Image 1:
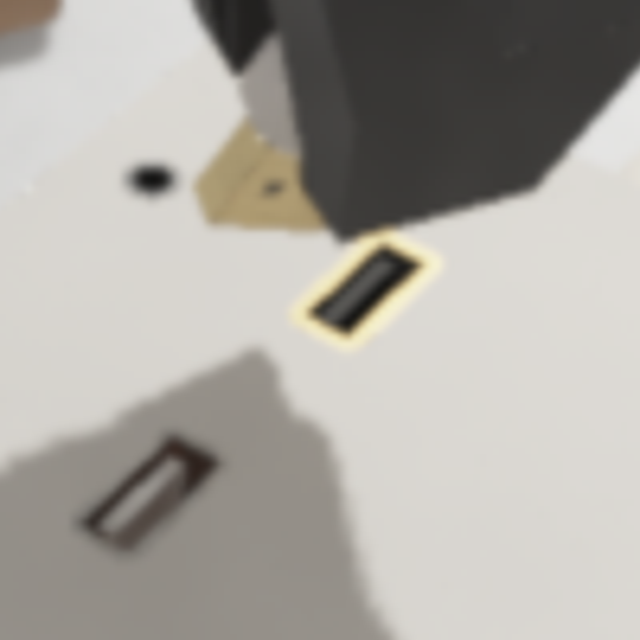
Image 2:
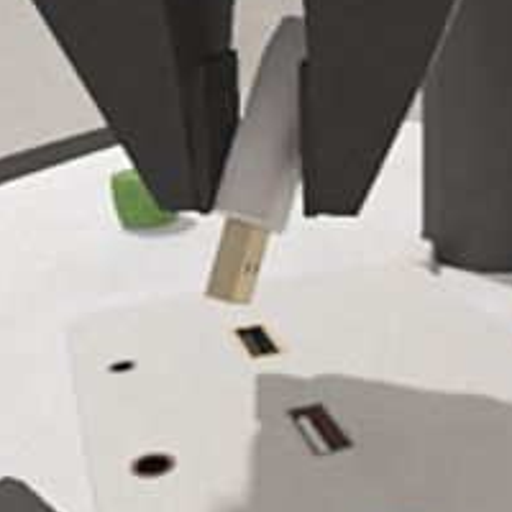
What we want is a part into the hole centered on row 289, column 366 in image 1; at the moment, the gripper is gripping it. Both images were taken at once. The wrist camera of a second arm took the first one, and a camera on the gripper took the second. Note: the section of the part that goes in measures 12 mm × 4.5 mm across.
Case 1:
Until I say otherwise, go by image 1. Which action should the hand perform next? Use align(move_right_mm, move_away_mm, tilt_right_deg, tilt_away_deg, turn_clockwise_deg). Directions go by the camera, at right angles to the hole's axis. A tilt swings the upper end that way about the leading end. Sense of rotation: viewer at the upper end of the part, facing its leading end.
align(9.6, 3.9, -27, 3, -32)
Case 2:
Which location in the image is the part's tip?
(256, 210)
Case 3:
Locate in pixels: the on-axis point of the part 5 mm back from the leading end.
(286, 173)
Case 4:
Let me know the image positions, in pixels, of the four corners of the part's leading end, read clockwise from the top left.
(188, 184), (305, 193), (323, 236), (205, 228)
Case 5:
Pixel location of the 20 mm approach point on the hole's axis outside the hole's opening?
(380, 109)
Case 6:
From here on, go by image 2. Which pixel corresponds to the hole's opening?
(256, 340)
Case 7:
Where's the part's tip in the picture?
(227, 301)
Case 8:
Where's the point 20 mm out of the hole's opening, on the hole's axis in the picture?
(247, 226)
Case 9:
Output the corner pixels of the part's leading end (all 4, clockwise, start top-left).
(202, 296), (224, 297), (251, 305), (231, 305)
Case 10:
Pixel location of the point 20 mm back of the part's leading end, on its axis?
(264, 174)
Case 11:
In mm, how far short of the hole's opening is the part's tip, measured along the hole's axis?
11.5 mm
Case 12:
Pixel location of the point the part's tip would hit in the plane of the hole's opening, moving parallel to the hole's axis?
(234, 368)
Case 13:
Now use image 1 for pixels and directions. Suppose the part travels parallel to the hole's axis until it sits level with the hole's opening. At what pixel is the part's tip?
(251, 312)
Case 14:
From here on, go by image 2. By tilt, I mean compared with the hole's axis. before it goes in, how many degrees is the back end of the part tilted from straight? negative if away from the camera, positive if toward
-18.4°
